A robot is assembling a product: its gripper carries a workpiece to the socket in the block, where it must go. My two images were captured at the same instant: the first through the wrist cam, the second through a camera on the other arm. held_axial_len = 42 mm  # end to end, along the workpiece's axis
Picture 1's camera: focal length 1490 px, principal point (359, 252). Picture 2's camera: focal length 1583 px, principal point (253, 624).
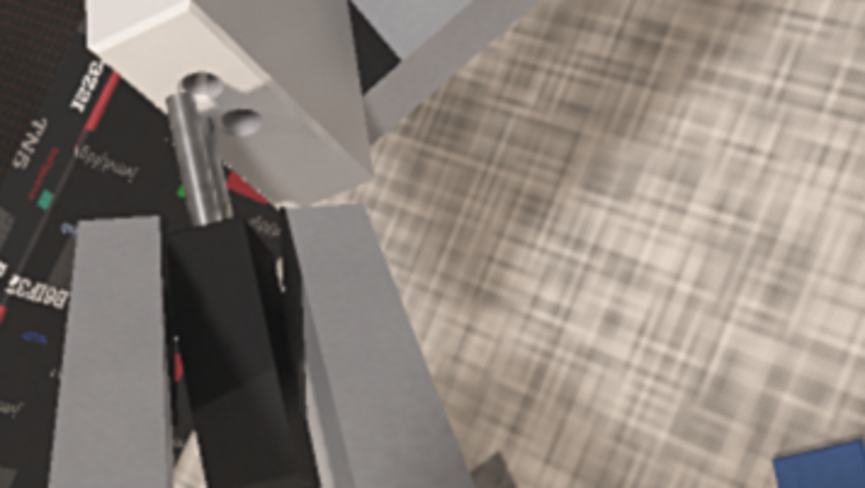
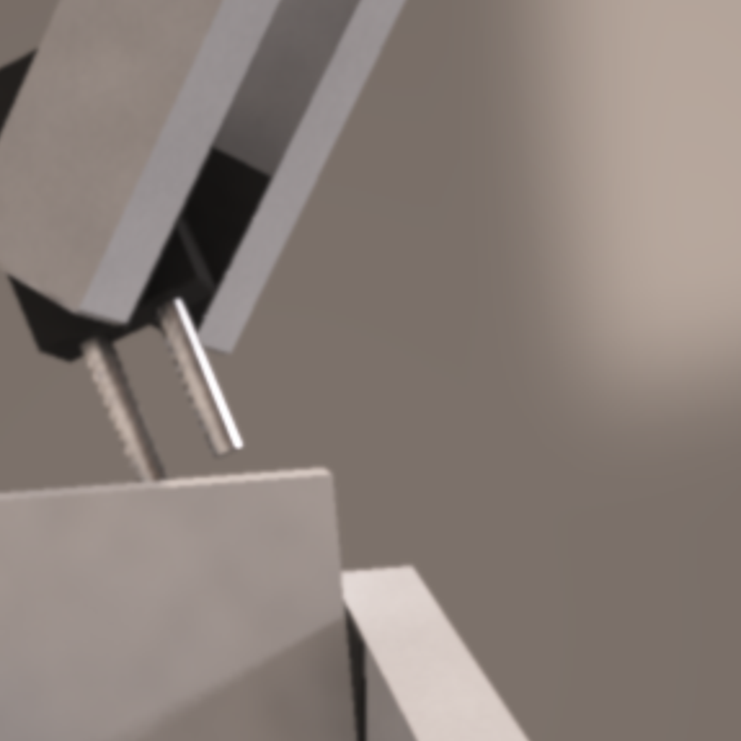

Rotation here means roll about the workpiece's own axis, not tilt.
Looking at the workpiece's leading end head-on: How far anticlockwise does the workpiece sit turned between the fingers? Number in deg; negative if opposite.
-13
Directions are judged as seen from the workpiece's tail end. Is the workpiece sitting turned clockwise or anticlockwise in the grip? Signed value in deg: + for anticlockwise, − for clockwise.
13
